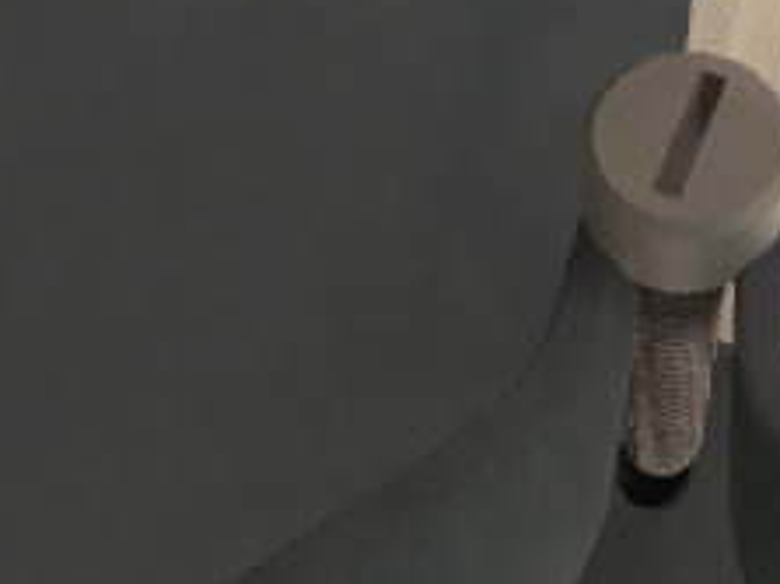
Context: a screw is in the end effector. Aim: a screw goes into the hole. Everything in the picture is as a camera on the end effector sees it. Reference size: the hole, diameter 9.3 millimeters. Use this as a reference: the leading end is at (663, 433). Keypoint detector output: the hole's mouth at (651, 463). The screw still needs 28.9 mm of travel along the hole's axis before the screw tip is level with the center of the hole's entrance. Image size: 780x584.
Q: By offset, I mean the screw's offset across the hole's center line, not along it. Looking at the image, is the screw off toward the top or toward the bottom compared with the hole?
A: It's off toward the top of the image.
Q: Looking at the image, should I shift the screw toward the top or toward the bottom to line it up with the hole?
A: Shift it toward the bottom of the image.
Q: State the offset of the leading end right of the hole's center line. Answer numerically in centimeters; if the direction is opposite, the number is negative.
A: 0.23
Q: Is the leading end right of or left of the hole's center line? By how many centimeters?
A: Right, 0.23 cm
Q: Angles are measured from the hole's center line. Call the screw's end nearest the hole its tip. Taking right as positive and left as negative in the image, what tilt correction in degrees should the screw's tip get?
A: 3°
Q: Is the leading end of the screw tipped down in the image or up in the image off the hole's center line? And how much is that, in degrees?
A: Down, 16°
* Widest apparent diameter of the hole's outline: 89 px
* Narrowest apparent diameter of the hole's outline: 74 px
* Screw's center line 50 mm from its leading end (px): (690, 141)
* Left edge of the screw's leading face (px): (625, 432)
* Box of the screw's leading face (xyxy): [625, 392, 701, 475]
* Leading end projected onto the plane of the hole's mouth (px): (670, 456)
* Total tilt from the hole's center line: 16°
